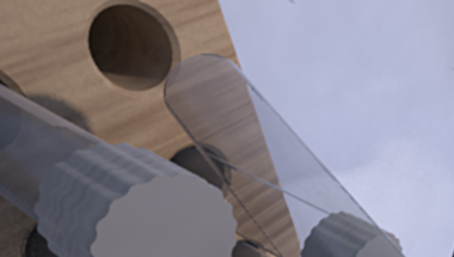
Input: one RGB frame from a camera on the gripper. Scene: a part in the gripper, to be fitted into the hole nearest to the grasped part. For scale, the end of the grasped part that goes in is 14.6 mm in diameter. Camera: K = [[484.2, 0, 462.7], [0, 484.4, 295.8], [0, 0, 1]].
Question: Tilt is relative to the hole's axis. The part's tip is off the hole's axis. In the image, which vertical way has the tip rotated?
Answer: Up
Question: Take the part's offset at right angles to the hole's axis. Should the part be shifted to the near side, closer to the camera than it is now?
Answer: No
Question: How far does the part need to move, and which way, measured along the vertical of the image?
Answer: 2.0 mm toward the top
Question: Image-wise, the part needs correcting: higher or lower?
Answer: Higher
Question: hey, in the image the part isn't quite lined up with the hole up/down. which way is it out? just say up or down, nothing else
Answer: down
